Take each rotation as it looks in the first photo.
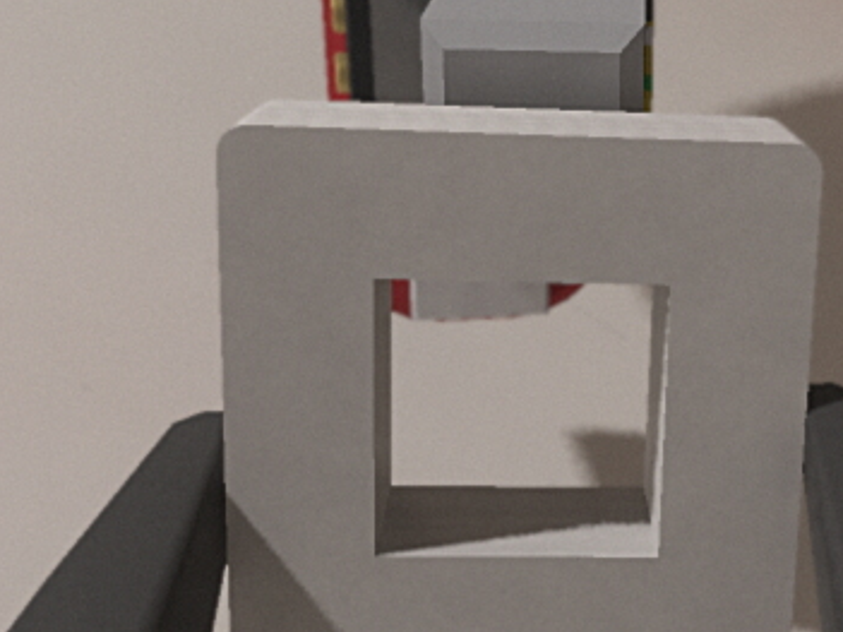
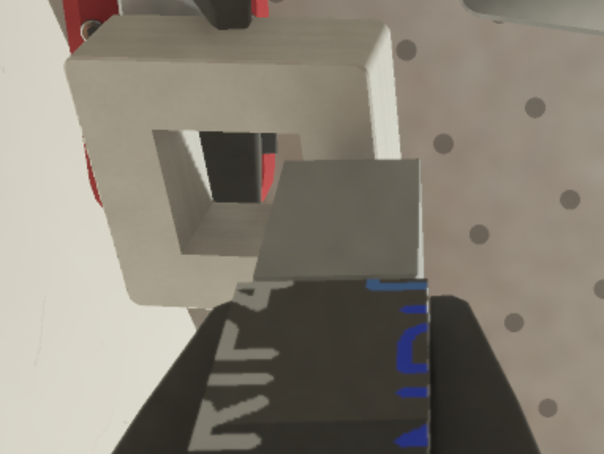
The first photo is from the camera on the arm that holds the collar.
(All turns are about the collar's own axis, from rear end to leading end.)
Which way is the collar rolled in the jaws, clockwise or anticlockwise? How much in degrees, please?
clockwise, 5°
